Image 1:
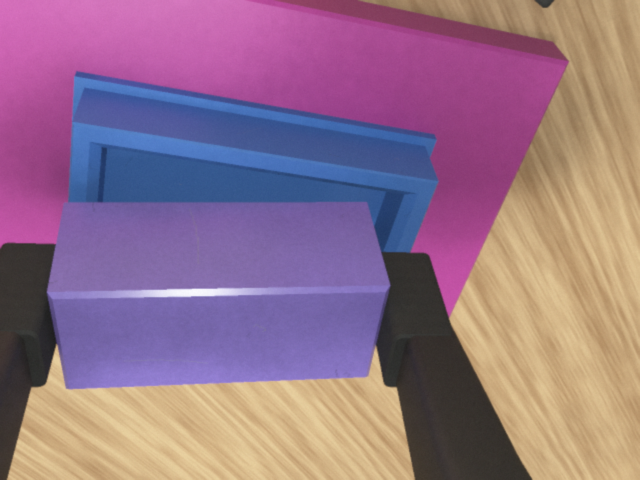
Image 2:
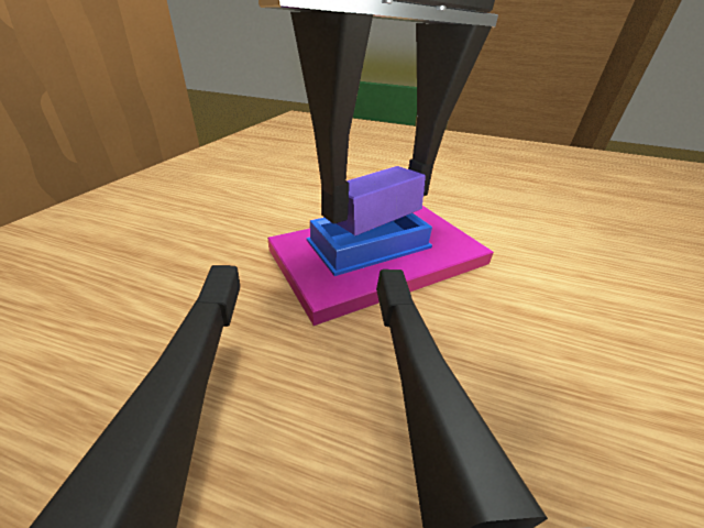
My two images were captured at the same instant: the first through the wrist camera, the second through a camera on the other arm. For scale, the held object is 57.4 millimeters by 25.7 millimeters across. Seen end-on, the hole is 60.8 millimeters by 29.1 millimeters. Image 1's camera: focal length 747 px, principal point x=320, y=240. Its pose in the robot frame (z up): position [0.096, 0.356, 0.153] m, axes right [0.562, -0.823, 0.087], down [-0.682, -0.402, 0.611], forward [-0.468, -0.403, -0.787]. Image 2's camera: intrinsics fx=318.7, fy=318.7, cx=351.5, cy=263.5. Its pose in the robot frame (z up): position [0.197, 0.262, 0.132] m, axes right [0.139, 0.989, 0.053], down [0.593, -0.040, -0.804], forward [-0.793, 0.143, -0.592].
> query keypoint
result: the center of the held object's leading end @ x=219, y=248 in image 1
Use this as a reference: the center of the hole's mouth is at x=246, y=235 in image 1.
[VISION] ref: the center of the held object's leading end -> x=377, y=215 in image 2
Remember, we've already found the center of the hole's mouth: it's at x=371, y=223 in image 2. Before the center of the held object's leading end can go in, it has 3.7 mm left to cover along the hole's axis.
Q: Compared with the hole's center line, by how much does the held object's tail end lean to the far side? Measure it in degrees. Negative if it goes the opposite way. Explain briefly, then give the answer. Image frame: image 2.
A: If it were straight, the held object would be seen about 63° from end-on
It's seen about 64° from end-on
Its tail end leans 64 - 63 = 1° to the far side, so its leading end points to the near side
So: 1
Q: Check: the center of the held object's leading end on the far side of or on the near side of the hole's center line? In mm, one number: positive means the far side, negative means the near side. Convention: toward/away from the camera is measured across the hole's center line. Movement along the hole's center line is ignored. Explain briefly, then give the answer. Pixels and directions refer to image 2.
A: Image 2: leading end at x=377, y=215, hole at x=371, y=223
Image 1: leading end at x=219, y=248, hole at x=246, y=235
Let g be the gap along the axis, d the offset away from image 2's camera, and s the offset to the right in image 2
s ≈ 3.6 mm
In image 2 it looks 5.3 mm out along the axis: 0.88 g + 0.48 d = 5.3
In image 1 it looks -5.6 mm across the axis (right is positive): -0.72 d - 0.7 s = -5.6
Solving: g = 3.7 mm, d = 4.3 mm
So: 4.3
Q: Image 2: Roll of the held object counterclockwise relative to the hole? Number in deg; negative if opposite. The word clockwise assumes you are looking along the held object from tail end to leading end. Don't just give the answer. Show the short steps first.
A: Across its leading end, its midline runs from x=343, y=228 to x=407, y=204
Matched to the hole, that would run from x=340, y=226 to x=411, y=206
So it's rolled about 8° counterclockwise
So: 8
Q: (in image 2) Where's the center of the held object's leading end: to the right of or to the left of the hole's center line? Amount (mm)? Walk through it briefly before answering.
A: Leading end at x=377, y=215, hole at x=371, y=223
Gap along the axis ≈ 3.7 mm
Pushed straight in, it lands at x=377, y=220
Its miss has a component of 5.4 px right
Scale that way ≈ 1.5 px/mm
Offset = 5.4 / 1.5 = 3.6 mm
So: 3.6 mm right
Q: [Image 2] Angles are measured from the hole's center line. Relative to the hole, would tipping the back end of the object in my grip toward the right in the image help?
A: Yes
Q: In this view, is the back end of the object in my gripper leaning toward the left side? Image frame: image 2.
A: Yes
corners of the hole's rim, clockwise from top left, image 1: x=100, y=152, x=406, y=200, x=367, y=303, x=91, y=270
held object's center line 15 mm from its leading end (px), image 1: x=221, y=302
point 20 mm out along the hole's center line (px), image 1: x=247, y=300
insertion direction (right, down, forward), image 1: [-0.09, -0.61, 0.79]
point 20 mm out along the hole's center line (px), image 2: x=374, y=195
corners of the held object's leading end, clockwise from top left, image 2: x=333, y=221, x=396, y=199, x=420, y=209, x=355, y=235
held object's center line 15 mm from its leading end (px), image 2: x=377, y=194
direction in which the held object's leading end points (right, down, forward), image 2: [0.04, 0.82, 0.57]
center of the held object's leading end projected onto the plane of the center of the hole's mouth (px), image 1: x=219, y=237
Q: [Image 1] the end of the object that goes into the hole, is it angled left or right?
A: left
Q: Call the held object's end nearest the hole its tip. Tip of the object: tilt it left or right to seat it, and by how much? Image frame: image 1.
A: Right by 3°
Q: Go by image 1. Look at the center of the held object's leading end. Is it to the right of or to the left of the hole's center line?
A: left
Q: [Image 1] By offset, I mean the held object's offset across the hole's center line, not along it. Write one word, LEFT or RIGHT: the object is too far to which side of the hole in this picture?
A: LEFT
